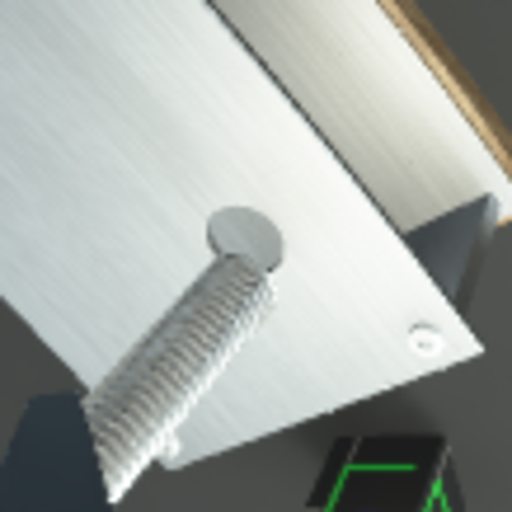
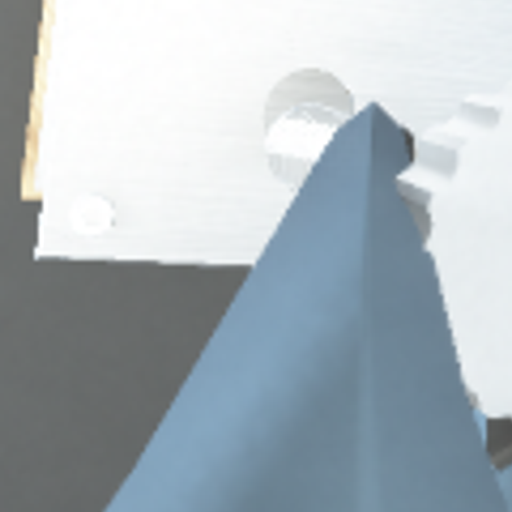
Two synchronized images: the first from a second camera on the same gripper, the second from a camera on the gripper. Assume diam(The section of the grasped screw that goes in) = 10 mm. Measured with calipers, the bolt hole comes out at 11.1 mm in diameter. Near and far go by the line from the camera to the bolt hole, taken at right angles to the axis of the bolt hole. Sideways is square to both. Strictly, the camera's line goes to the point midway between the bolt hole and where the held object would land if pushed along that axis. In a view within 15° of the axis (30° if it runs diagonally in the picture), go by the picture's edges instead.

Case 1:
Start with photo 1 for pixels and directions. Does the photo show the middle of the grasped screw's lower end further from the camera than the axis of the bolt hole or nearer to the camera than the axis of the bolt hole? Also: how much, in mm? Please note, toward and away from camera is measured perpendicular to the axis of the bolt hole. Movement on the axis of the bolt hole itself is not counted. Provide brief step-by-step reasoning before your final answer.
Photo 1: tip at (243, 285), bolt hole at (245, 241)
Photo 2: tip at (306, 146), bolt hole at (309, 114)
Let g be the gap along the axis, d the offset away from photo 1's camera, and s the offset to the right in photo 1
s ≈ 2.8 mm
In photo 1 it looks 4.7 mm out along the axis: 0.66 g + 0.75 d - 0.01 s = 4.7
In photo 2 it looks 1.9 mm out along the axis: 0.26 g - 0.77 d - 0.58 s = 1.9
Solving: g = 8.9 mm, d = -1.6 mm
Answer: 1.6 mm nearer
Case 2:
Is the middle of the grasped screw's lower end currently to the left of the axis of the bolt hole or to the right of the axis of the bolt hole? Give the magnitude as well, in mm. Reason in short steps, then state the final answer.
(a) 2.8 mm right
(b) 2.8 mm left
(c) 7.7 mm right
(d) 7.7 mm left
Tip at (243, 285), bolt hole at (245, 241)
Gap along the axis ≈ 8.9 mm
Pushed straight in, it lands at (267, 245)
Its miss has a component of 21.2 px to the right
Scale that way ≈ 7.67 px/mm
Offset = 21.2 / 7.67 = 2.8 mm
Answer: a
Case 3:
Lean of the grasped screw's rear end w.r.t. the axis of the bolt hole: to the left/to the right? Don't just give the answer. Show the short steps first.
Tip at (243, 285)
30 mm back along its center line: (114, 433)
If it were straight, that would be at (141, 450)
The difference has a component of 32.8 px to the left
At about 9.41 px/mm, that's 32.8 / 9.41 = 3.5 mm
Its rear end leans asin(3.5 / 30) = 7° that way, so its tip points to the right
Answer: Left
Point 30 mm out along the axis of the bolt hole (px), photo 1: (150, 389)
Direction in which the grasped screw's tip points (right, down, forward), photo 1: [0.53, -0.60, 0.60]
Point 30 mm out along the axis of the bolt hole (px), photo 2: (376, 163)
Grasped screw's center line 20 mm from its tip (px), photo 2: (372, 174)
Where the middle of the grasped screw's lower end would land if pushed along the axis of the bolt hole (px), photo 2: (290, 133)
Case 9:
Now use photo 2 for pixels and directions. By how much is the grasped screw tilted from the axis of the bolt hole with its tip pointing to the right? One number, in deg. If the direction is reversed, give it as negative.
-6
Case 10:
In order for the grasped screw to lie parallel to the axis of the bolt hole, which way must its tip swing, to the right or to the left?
Right
